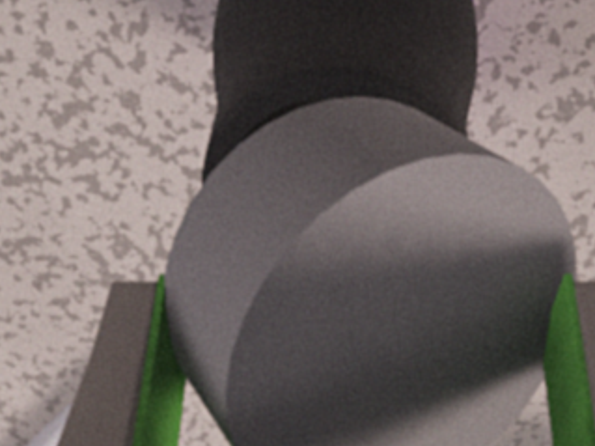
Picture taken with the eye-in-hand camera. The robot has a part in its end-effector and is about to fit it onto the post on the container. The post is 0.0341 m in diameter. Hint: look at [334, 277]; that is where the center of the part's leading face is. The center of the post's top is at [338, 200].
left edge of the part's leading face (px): [162, 312]
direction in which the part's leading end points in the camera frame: [-0.49, -0.53, 0.69]
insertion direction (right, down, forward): [0.01, -0.74, 0.67]
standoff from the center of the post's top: 16 mm
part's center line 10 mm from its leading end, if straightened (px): [331, 341]
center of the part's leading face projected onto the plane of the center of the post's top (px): [339, 192]
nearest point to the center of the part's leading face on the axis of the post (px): [333, 286]

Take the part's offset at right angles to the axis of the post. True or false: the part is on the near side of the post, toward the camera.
True

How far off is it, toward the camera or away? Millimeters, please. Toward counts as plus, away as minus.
+1 mm

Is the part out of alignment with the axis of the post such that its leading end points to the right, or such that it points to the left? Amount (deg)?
left, 29.3°

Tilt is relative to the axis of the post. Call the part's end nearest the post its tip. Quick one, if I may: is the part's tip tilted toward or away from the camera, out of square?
Away

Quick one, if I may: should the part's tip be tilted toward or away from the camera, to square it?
Toward
